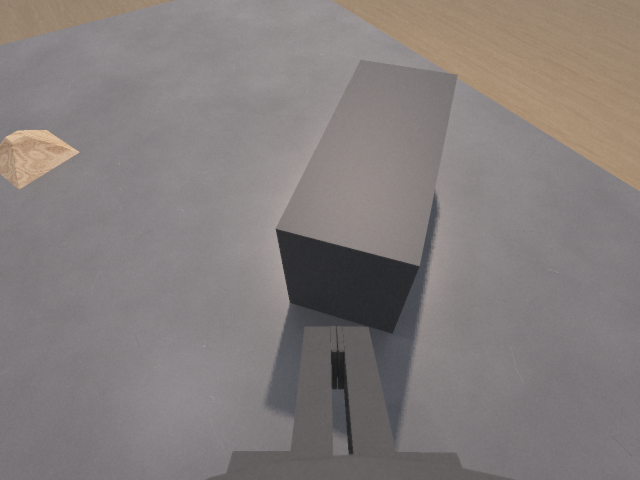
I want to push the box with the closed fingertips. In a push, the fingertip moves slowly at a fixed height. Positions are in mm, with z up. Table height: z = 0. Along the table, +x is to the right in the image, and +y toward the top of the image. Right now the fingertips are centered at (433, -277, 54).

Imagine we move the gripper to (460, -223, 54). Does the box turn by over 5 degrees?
Yes
